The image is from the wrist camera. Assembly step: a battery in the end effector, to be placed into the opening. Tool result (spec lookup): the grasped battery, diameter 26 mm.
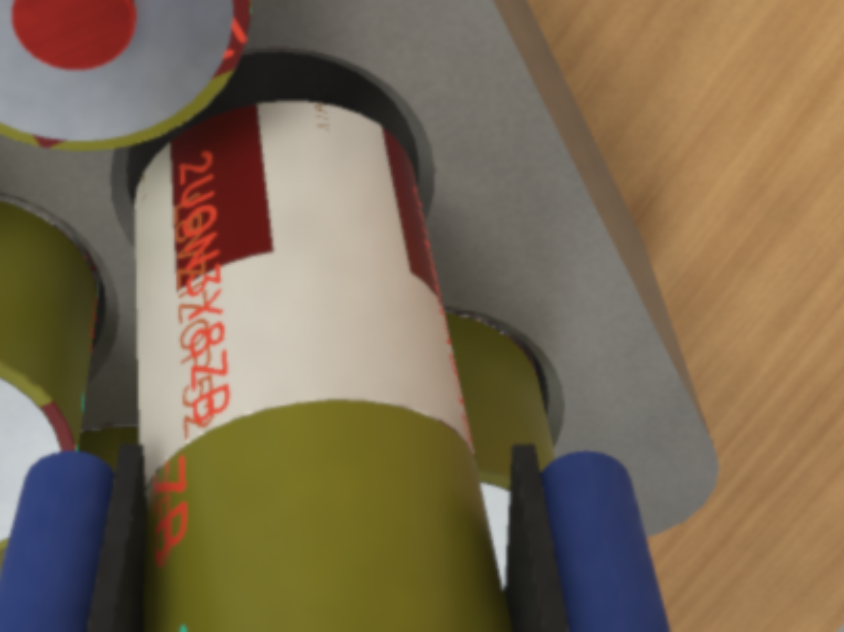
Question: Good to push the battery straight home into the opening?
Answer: No. Tilt the battery's tail end 4° left and 11° to the near side, pivoting on its leading end. Then slide it straight in.
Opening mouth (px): (273, 184)
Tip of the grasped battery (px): (276, 198)
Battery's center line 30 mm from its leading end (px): (311, 499)
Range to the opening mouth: 14.6 cm
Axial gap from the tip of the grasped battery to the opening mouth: 2.5 mm
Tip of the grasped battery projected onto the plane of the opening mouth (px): (275, 181)
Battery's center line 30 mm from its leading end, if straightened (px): (281, 454)
